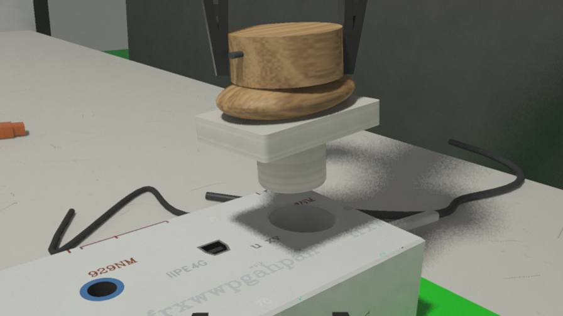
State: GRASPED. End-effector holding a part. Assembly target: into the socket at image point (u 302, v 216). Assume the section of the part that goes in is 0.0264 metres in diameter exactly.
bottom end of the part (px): (292, 180)
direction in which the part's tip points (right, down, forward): [0.06, 0.94, 0.33]
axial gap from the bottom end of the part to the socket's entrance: 24 mm
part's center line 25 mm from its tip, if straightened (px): (294, 118)

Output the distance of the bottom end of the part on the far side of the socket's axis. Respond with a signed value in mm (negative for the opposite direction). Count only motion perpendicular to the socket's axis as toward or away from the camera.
-19

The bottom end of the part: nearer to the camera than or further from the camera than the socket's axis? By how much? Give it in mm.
19 mm nearer
